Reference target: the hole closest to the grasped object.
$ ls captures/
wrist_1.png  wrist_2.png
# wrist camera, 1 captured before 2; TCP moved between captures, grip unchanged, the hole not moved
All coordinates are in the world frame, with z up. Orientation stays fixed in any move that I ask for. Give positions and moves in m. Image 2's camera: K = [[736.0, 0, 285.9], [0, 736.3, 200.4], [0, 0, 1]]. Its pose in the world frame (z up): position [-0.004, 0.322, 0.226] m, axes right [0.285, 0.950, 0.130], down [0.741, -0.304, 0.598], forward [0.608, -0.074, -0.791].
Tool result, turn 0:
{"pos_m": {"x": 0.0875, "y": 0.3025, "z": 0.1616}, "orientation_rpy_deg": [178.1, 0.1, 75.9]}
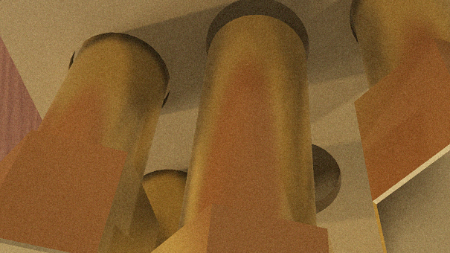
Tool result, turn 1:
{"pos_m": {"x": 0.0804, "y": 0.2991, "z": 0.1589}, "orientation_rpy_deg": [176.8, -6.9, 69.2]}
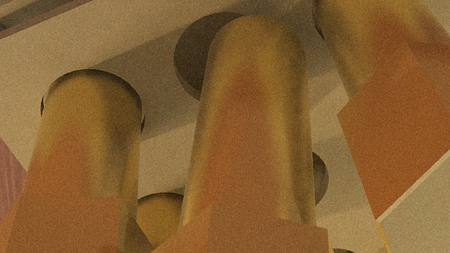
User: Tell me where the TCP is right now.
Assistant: {"x": 0.0804, "y": 0.2991, "z": 0.1589}
